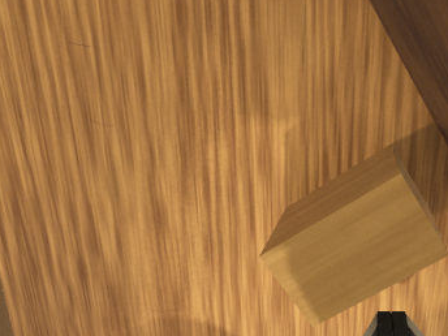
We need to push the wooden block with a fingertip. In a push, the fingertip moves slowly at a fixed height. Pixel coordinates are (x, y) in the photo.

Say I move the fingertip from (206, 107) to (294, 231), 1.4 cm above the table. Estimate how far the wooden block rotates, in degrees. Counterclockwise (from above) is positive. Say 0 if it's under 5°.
37

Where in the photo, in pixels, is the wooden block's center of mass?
(355, 227)
